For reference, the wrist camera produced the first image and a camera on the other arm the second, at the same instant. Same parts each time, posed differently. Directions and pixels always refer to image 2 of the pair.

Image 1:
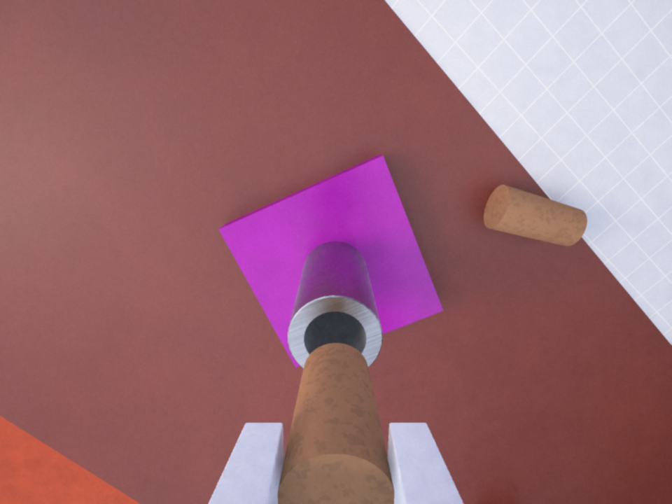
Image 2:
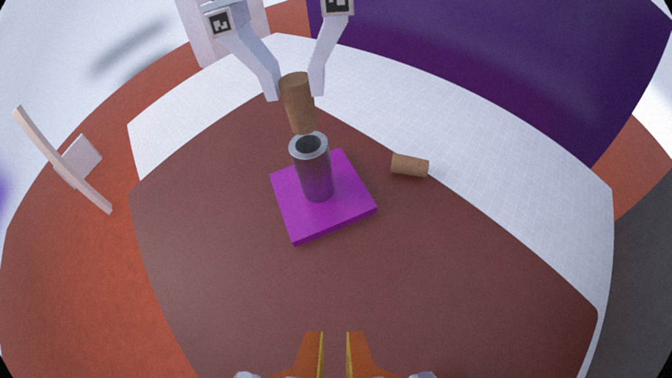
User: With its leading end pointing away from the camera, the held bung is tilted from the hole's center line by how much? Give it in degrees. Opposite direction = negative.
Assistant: -2
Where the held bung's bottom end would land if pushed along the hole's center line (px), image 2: (308, 143)
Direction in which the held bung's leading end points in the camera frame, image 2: [0.08, 0.61, 0.79]

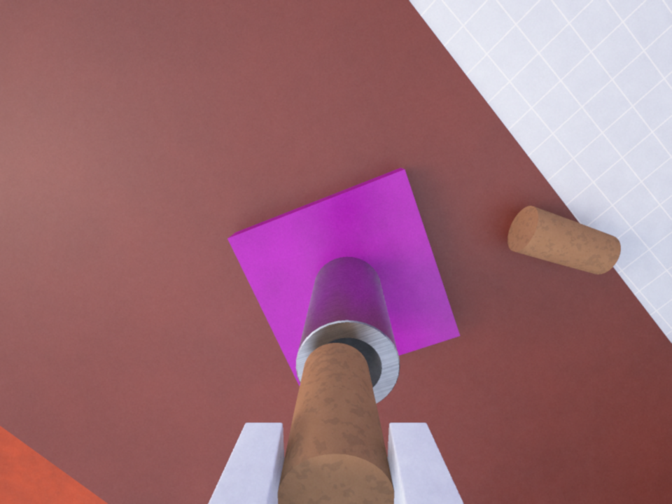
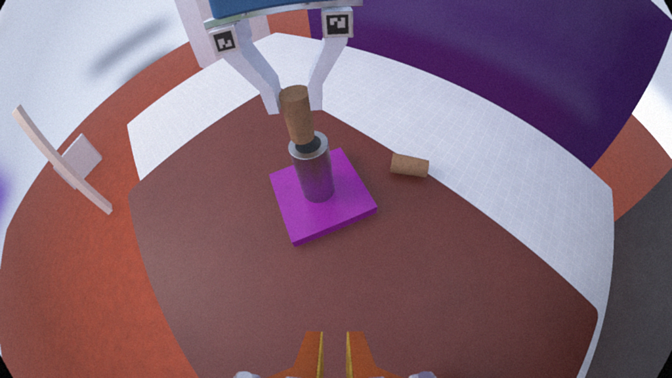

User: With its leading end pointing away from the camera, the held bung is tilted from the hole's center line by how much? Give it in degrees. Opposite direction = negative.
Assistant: 0
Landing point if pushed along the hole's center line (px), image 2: (303, 141)
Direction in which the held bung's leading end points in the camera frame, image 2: [0.05, 0.59, 0.81]
